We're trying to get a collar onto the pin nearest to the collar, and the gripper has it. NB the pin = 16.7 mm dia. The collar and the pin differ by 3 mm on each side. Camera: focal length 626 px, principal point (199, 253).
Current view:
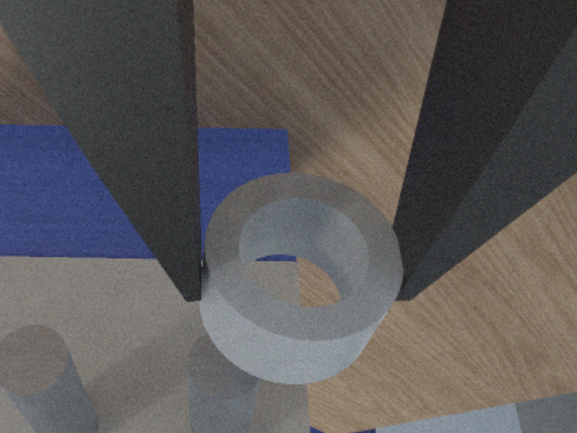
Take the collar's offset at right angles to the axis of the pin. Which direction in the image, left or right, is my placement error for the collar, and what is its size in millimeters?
Right, 10 mm
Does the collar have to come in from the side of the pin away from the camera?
Yes
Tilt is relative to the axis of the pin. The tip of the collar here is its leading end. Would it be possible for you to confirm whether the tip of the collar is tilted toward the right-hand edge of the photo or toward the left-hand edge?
It is tilted toward the left-hand edge.
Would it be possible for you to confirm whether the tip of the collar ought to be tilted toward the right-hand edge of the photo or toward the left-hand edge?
It ought to be tilted toward the right-hand edge.
